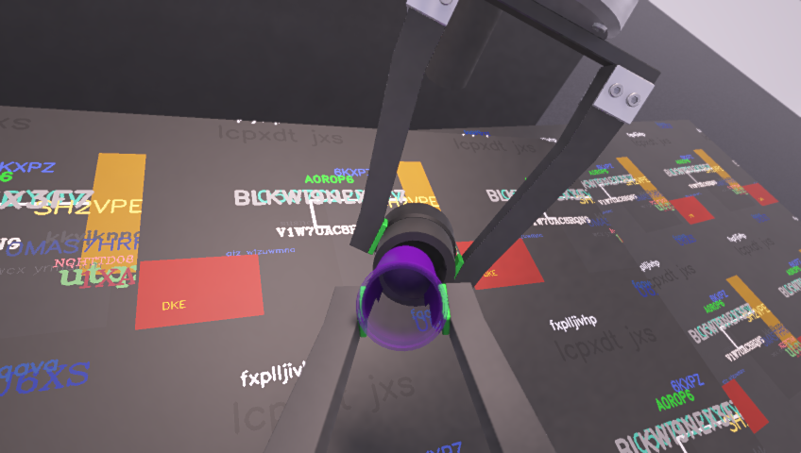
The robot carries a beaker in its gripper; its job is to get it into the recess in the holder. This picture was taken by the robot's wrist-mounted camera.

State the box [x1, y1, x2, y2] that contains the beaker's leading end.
[376, 246, 434, 302]
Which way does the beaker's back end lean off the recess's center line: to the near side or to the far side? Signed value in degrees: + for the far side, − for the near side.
-13
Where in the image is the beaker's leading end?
(405, 274)
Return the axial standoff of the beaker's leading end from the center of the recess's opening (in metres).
0.004
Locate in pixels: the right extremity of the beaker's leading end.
(434, 276)
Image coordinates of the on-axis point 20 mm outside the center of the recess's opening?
(412, 293)
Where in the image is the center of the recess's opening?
(413, 270)
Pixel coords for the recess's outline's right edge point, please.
(446, 273)
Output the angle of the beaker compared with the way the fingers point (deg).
30
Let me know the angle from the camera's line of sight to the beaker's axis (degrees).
14
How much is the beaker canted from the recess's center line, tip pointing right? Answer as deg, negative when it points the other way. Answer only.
0
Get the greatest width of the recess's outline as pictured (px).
65
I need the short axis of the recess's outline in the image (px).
58
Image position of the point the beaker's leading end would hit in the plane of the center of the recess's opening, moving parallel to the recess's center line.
(406, 270)
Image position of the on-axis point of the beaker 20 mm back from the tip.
(404, 287)
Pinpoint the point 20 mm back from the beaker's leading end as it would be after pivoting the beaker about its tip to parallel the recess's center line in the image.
(403, 298)
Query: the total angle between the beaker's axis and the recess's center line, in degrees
13
